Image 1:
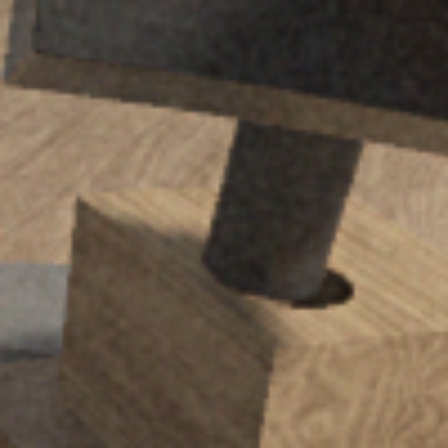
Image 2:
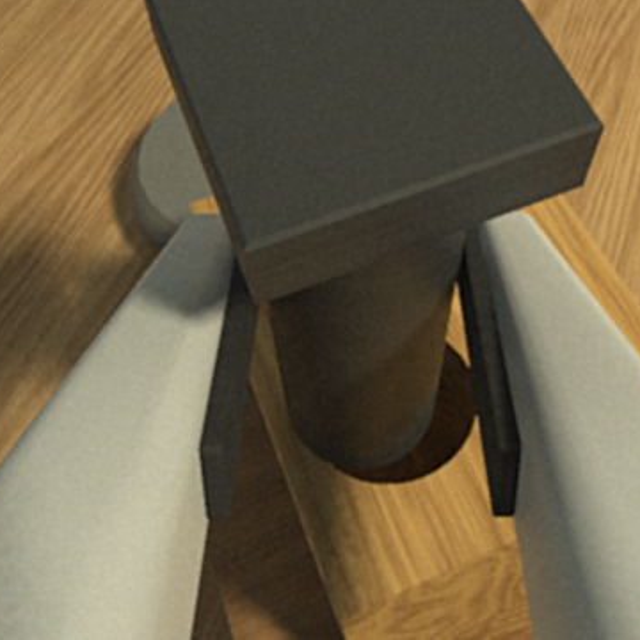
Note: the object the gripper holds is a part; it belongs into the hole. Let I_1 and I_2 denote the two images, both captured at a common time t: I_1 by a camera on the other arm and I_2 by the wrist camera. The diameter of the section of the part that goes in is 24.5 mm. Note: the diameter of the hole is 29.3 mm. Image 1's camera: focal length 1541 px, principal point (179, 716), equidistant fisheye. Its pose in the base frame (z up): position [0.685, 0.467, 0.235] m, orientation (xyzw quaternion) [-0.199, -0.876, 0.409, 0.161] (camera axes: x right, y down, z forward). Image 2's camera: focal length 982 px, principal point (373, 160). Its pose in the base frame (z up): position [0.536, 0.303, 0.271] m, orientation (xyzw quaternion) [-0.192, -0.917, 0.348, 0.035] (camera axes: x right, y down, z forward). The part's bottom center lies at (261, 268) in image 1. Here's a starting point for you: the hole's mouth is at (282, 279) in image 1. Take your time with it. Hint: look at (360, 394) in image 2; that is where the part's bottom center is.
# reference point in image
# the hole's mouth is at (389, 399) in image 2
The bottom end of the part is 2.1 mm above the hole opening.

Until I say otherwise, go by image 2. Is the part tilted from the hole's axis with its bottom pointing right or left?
left
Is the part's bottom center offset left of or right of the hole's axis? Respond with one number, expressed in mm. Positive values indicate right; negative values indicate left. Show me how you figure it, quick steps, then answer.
Bottom at (360, 394), hole at (389, 399)
Gap along the axis ≈ 2.1 mm
Pushed straight in, it lands at (361, 400)
Its miss has a component of 27.8 px left
Scale that way ≈ 6.01 px/mm
Offset = 27.8 / 6.01 = 4.6 mm
Final answer: -4.6
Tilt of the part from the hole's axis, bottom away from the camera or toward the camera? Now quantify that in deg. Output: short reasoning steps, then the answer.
Bottom at (360, 394)
50 mm back along its center line: (359, 253)
If it were straight, that would be at (328, 208)
The difference has a component of 46.1 px toward the camera
At about 6.43 px/mm, that's 46.1 / 6.43 = 7.2 mm
Its back end leans asin(7.2 / 50) = 8° that way, so its bottom points away from the camera
Final answer: 8 deg away
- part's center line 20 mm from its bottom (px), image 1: (286, 181)
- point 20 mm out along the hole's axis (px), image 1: (298, 187)
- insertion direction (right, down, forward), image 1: [-0.12, 0.78, 0.61]
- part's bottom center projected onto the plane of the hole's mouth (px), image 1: (260, 278)
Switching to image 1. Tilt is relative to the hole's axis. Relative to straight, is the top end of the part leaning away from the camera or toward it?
It leans 7 degrees toward the camera.
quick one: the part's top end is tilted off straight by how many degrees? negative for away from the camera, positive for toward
+7°
